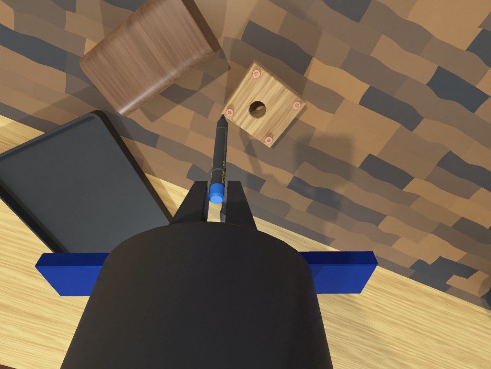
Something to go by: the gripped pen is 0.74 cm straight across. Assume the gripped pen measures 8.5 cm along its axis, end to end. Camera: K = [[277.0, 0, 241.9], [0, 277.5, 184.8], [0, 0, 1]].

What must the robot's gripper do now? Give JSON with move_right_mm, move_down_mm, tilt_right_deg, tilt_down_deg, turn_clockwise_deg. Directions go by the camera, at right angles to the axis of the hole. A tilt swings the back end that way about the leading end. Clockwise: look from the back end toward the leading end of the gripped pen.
{"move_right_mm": 24.3, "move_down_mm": 3.0, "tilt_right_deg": -3, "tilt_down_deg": -12, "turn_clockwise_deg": 0}
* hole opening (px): (257, 109)
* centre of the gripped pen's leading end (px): (223, 114)
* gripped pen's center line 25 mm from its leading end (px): (221, 132)
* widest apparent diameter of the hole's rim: 17 px
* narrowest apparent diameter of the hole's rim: 17 px
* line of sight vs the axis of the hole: 15°
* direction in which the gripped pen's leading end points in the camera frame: [-0.01, -0.66, 0.75]
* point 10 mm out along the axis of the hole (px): (257, 113)
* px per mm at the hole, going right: 1.3
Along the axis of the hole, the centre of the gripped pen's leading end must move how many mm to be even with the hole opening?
Can't tell exactly when looking along the axis: probably 12 to 35 mm. A look from the side would help.
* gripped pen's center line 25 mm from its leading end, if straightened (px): (219, 125)
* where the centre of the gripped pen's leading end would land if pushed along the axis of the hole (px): (226, 105)
